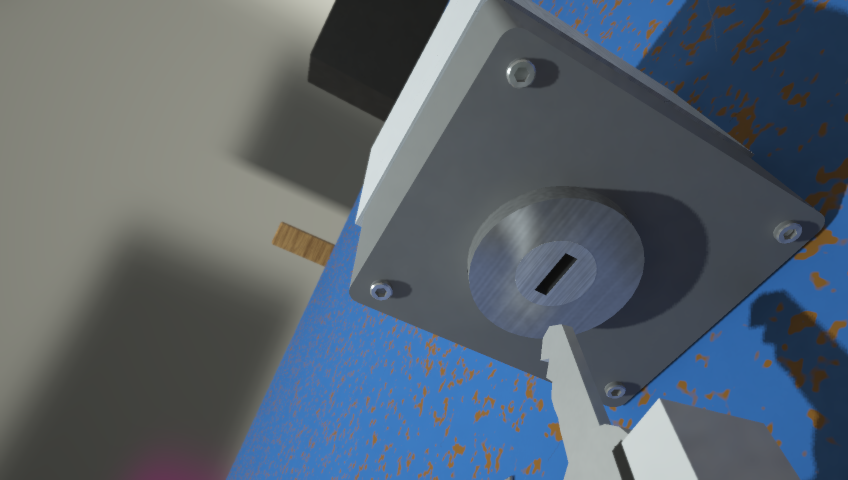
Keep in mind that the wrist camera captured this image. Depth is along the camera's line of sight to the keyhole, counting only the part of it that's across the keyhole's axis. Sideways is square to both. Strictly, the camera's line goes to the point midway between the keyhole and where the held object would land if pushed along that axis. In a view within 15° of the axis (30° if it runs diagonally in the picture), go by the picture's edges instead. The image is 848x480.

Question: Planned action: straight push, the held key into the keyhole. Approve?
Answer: No. Roll the held key 11° clockwise, as seen from its rear end. Shift the held key 0.004 m right and 0.003 m to the near side. Then slide it straight in.
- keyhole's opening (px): (555, 274)
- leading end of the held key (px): (551, 333)
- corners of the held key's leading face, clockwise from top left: (549, 326), (559, 328), (553, 340), (542, 337)
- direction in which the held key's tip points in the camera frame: [-0.02, -0.51, 0.86]
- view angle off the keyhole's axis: 39°
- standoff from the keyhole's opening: 0.011 m
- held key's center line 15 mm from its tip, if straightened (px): (572, 404)
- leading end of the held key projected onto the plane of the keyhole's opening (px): (539, 294)
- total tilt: 3°
